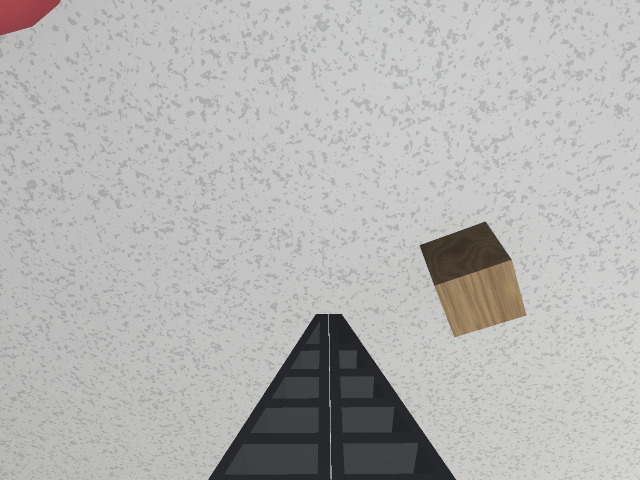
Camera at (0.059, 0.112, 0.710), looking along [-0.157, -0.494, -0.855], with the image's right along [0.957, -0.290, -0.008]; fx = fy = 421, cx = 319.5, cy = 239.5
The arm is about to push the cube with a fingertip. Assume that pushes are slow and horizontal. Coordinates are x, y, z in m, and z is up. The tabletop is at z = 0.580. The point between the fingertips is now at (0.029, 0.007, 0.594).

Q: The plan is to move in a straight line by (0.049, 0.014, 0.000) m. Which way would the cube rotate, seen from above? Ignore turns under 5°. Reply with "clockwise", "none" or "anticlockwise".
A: clockwise
